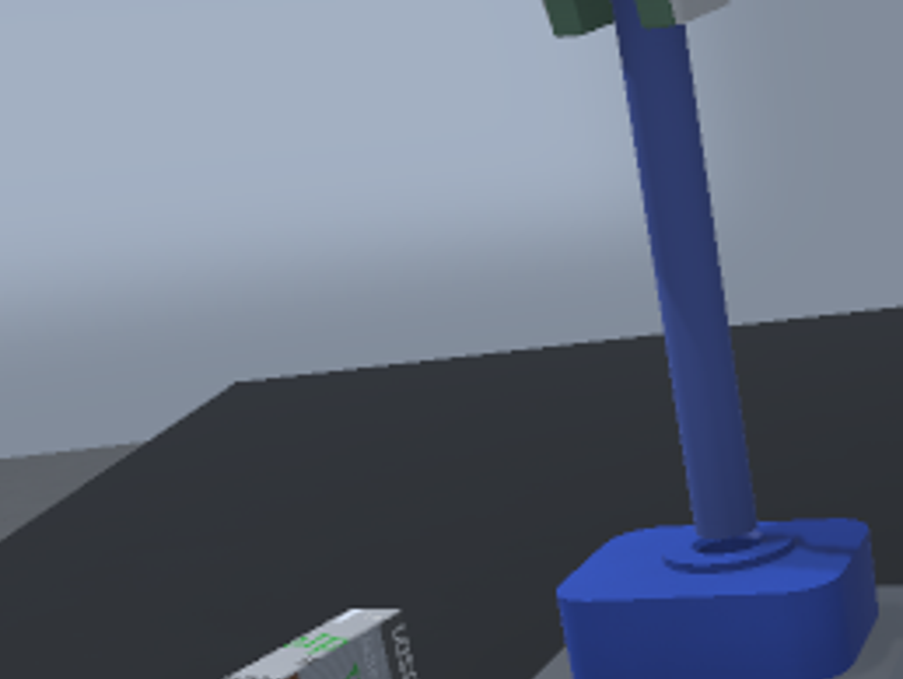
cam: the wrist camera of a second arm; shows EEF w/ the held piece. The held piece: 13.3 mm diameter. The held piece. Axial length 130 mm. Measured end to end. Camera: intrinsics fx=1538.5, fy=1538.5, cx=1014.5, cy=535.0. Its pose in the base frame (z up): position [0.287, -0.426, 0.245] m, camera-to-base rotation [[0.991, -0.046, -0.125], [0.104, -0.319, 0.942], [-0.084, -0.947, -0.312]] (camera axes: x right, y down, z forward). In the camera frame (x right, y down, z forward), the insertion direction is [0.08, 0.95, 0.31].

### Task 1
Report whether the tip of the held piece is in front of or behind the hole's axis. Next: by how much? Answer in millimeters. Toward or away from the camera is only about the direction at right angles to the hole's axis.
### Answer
Hard to tell from this view: probably between 7.0 mm in front and 4.0 mm behind. I'd look again from closer, or from another side.
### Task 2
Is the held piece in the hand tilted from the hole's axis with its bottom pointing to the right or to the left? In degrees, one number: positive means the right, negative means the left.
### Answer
0
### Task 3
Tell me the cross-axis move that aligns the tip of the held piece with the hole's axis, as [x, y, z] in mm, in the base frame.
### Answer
[0.1, 0.0, 0.0]
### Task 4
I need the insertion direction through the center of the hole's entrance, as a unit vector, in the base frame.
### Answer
[0.00, 0.00, -1.00]
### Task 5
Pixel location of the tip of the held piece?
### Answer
(726, 529)
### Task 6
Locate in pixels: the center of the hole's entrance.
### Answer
(729, 541)
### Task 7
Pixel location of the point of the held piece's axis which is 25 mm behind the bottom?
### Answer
(709, 417)
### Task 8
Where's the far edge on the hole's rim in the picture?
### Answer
(727, 532)
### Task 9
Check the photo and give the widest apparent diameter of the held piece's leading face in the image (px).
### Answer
62 px
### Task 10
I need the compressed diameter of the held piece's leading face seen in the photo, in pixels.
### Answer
18 px
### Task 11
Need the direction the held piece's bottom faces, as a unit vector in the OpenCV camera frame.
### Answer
[0.09, 0.95, 0.31]
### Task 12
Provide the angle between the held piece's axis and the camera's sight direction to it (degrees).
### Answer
73°
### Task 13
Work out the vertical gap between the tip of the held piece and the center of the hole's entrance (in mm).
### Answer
2.9 mm
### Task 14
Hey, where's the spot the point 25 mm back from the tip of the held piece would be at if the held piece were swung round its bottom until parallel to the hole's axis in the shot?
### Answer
(710, 416)
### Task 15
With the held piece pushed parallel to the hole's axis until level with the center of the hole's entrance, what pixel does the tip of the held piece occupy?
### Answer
(728, 541)
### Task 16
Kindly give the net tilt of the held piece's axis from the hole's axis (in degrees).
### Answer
0°
